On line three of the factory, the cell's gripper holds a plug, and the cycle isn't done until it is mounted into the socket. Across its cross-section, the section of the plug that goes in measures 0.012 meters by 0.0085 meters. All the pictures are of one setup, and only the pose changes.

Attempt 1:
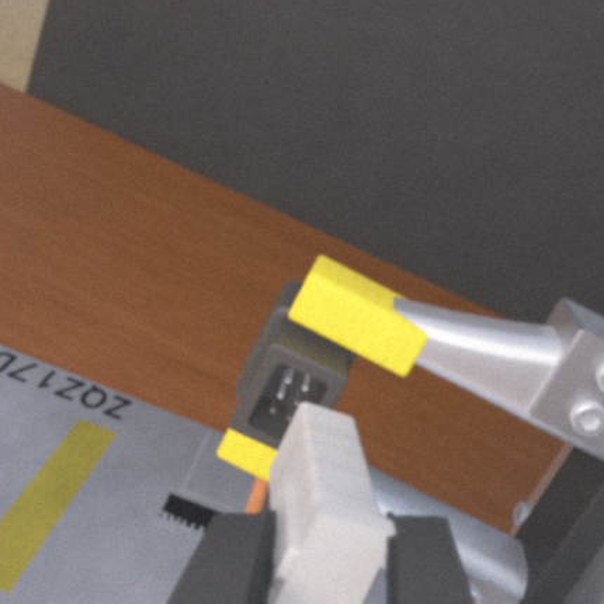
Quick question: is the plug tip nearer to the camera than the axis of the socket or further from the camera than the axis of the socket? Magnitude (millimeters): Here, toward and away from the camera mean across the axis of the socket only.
Nearer, 2 mm
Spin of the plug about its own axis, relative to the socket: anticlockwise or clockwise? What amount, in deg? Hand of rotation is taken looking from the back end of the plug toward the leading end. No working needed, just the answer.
Anticlockwise, 2 degrees
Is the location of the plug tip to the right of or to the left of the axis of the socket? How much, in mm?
Right, 5 mm
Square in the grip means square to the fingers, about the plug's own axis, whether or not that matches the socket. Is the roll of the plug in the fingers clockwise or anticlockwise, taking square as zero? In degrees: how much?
Clockwise, 25 degrees
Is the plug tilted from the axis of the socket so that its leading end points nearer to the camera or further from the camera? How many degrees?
Further, 4 degrees
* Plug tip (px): (311, 445)
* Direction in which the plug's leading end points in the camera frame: [-0.18, -0.19, 0.96]

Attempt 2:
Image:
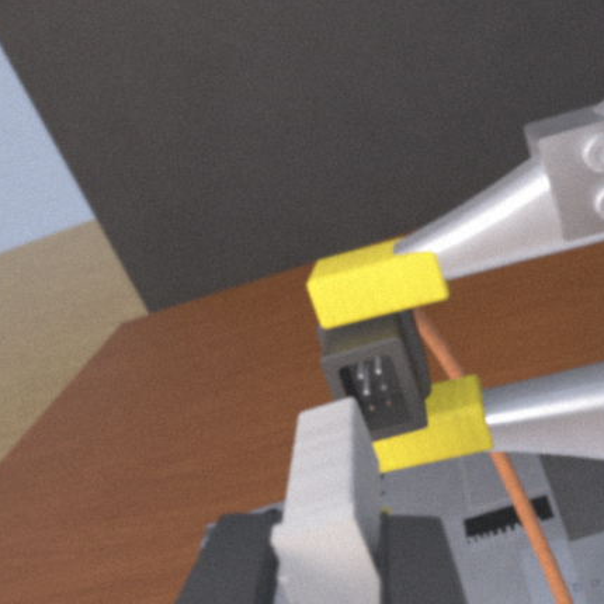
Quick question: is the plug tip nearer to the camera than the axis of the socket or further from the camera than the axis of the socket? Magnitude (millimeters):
0 mm
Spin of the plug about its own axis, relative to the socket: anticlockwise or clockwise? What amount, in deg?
Anticlockwise, 1 degree
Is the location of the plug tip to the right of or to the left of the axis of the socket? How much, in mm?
Left, 5 mm
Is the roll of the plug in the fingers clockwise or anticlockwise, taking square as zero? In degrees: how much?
Anticlockwise, 19 degrees
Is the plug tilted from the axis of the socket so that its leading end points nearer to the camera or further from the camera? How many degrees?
Nearer, 1 degree
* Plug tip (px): (339, 439)
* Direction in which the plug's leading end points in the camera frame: [-0.02, -0.23, 0.97]

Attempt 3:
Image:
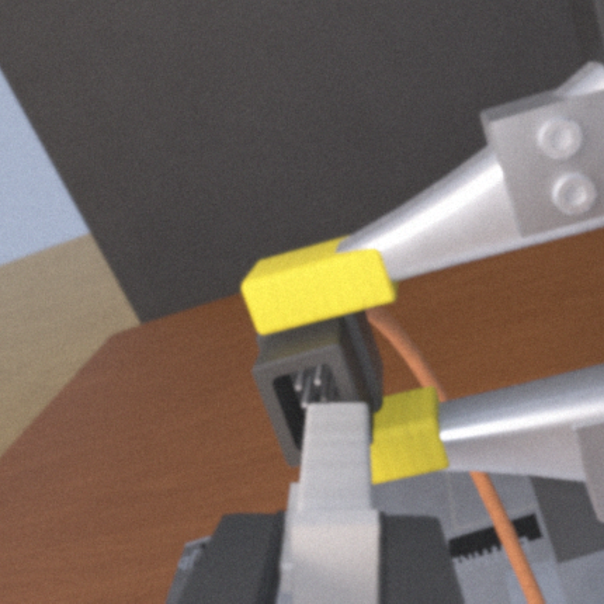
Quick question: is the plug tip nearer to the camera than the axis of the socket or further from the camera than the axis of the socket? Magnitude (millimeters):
Further, 2 mm
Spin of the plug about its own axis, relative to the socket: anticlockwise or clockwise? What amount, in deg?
Clockwise, 18 degrees
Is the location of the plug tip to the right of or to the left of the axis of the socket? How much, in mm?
Right, 4 mm
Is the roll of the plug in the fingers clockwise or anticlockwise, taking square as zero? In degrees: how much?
0 degrees
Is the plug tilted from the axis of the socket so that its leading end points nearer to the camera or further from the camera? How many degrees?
Nearer, 1 degree
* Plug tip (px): (338, 439)
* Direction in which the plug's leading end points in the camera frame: [-0.04, -0.23, 0.97]
